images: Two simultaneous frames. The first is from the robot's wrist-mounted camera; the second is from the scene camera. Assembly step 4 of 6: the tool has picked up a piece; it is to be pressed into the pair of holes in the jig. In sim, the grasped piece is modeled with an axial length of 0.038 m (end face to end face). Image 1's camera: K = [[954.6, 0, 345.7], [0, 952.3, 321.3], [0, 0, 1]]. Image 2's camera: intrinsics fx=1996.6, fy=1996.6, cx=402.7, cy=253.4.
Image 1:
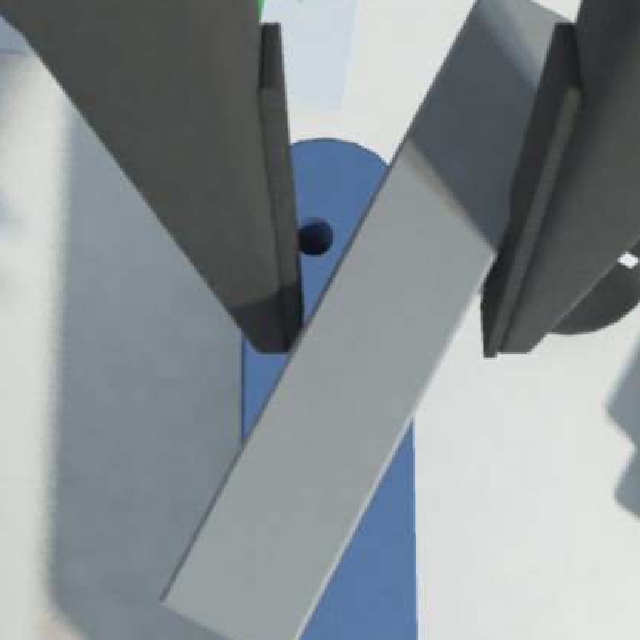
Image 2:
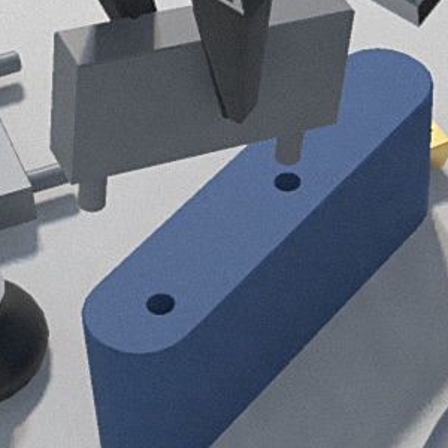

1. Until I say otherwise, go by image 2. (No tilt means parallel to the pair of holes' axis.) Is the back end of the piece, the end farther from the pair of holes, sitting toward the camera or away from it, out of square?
Away from it
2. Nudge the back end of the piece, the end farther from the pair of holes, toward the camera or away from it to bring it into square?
Toward the camera
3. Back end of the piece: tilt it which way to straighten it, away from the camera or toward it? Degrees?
Toward the camera, 2°
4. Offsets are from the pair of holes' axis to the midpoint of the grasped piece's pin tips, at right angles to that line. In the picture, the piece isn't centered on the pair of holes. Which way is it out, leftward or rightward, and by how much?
Leftward, 5.7 mm
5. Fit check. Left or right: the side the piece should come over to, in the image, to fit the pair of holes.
Right
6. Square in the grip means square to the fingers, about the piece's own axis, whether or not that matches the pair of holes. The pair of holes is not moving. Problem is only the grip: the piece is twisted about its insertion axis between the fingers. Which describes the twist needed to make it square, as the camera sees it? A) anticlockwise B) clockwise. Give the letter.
A
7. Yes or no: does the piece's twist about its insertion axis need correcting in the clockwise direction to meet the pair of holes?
No
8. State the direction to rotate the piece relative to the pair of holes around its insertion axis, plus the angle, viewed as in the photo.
counterclockwise, 27°
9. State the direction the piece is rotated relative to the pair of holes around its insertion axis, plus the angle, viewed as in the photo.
clockwise, 27°
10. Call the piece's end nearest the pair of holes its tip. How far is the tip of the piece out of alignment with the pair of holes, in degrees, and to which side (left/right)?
8 degrees, left
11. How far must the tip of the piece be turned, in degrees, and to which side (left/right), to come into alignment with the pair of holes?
8 degrees, right
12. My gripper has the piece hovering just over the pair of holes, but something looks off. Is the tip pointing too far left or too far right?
Too far left.
